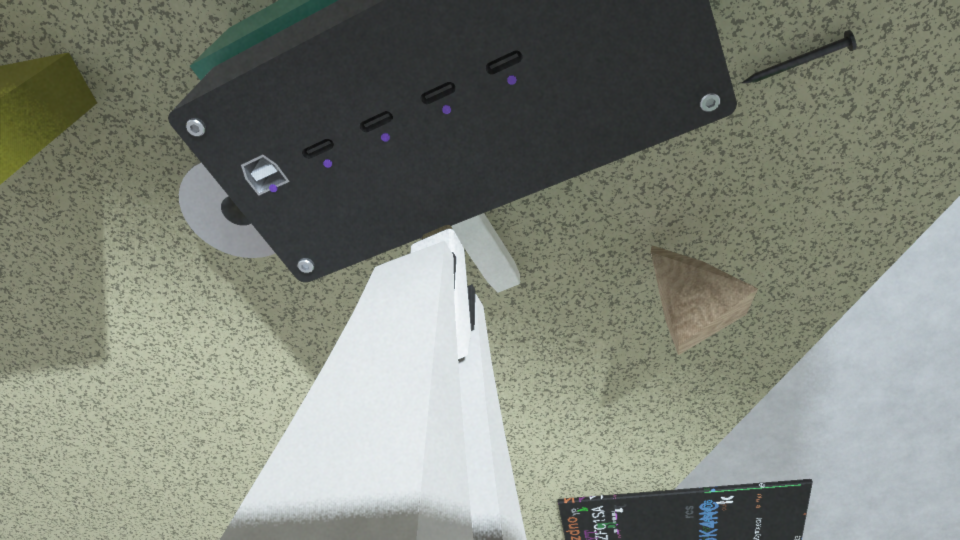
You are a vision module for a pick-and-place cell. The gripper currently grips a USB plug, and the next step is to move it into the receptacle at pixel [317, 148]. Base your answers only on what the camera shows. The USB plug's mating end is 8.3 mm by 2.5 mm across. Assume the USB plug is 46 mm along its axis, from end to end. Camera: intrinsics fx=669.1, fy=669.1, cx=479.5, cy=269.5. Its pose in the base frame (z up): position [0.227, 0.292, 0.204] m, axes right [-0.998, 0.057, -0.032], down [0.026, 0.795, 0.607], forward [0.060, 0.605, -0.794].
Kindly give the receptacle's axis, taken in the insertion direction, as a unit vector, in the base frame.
[0.00, 0.00, -1.00]
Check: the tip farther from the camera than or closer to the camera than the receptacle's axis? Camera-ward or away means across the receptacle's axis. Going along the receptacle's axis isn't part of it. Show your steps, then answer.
Tip at (437, 233), receptacle at (317, 148)
Gap along the axis ≈ 3.8 mm
Pushed straight in, it lands at (438, 224)
Its miss has a component of 36.9 px farther from the camera
Scale that way ≈ 3.41 px/mm
Offset = 36.9 / 3.41 = 10.8 mm
So: Farther
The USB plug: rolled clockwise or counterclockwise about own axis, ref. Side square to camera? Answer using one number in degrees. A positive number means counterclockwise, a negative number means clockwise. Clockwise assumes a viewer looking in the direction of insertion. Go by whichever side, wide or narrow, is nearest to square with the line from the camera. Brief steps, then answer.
Across its tip, its midline runs from (422, 239) to (451, 226)
Square to the camera, that would run from (421, 233) to (453, 232)
So it's rolled about 25° counterclockwise
So: +25
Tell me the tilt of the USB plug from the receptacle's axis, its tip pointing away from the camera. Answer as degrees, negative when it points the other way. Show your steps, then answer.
If it were straight, the USB plug would be seen about 35° from end-on
It's seen about 31° from end-on
Its rear end leans 35 - 31 = 4° closer to the camera, so its tip points farther from the camera
So: +4
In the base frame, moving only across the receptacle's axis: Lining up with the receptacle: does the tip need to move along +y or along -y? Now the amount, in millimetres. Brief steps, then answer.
Move right ≈ -33.6 mm, along [-0.92, 0.38, 0.00]
Move farther from the camera ≈ -10.8 mm, along [0.38, 0.92, 0.00]
y: -33.6 × 0.38 + -10.8 × 0.92 = -22.7 mm
So: -y, 22.7 mm
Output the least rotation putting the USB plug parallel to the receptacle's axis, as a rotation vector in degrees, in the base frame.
[-3, 6, 0]
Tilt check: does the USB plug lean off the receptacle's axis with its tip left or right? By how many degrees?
Left, 4°
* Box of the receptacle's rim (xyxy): [302, 138, 333, 158]
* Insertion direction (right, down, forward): [0.03, -0.61, 0.79]
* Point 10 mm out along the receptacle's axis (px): (308, 169)
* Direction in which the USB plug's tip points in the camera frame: [-0.06, -0.56, 0.83]
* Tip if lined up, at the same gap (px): (314, 156)
